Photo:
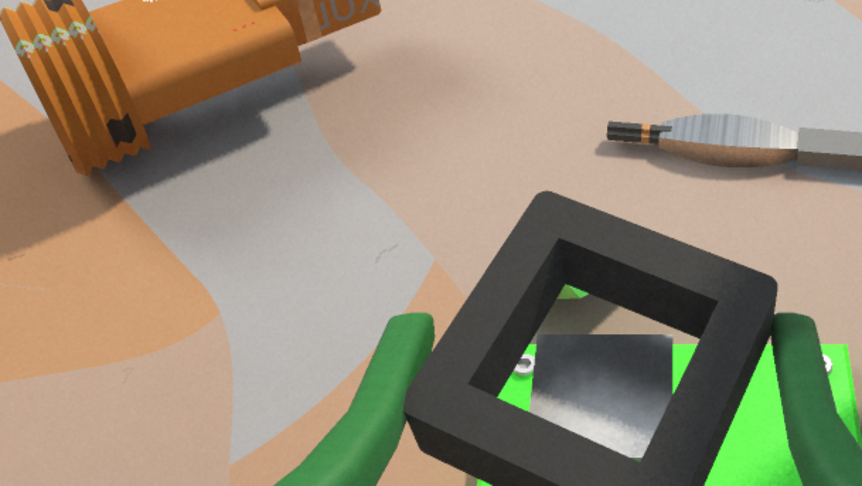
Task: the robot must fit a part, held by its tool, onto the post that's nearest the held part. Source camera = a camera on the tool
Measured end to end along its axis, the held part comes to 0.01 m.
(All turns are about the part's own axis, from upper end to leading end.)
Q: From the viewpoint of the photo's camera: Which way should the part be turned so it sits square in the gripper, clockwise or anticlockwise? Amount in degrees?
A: 25° anticlockwise
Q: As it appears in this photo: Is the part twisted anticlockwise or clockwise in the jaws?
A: Clockwise
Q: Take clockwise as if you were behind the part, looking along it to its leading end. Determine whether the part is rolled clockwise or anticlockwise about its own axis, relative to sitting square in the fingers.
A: Clockwise
